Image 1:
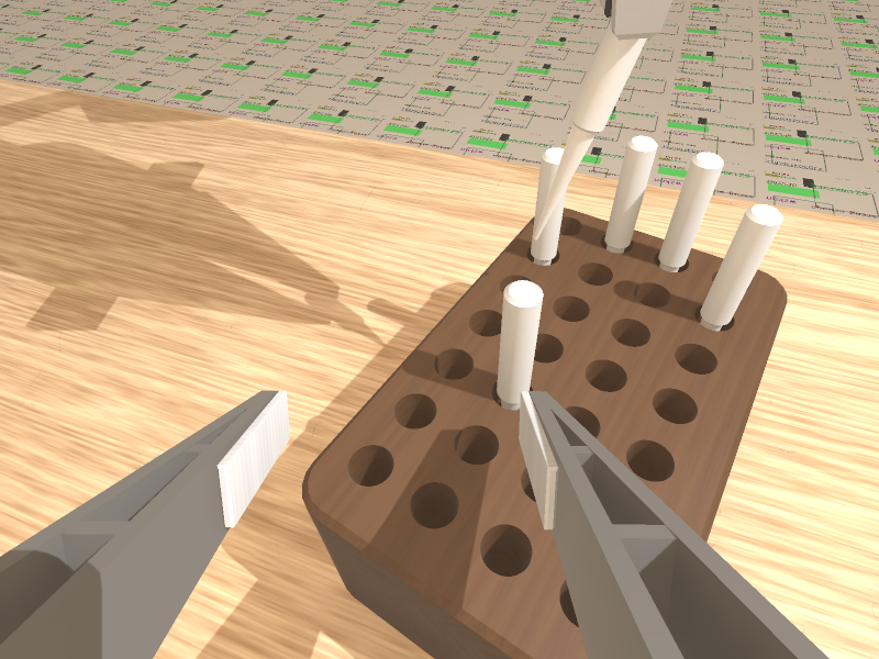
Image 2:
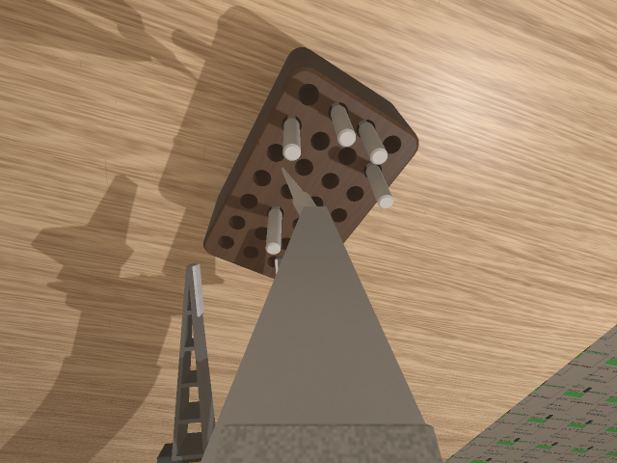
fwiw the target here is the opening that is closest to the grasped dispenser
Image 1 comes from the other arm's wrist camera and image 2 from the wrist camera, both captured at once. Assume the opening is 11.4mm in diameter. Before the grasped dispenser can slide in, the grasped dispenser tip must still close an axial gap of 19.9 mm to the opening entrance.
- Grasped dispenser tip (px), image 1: (535,238)
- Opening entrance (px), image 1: (516,286)
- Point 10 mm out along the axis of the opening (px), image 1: (519,263)
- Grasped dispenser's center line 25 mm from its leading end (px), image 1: (568,164)
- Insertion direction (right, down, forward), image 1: [0.03, 0.68, 0.73]
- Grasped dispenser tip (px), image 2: (282,168)
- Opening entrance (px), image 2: (276,153)
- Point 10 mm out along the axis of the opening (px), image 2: (275,160)
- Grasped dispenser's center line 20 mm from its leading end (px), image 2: (292,184)
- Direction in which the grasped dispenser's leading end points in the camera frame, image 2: [-0.31, -0.55, 0.78]
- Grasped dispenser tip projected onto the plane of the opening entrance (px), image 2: (283,153)
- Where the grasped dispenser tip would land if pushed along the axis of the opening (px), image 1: (529,287)
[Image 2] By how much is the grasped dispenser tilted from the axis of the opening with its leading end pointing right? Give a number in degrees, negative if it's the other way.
-14.8
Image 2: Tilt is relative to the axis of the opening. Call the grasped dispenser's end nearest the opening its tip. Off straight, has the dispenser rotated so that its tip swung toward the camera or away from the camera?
Away from the camera
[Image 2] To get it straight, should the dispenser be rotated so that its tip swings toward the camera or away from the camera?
Toward the camera
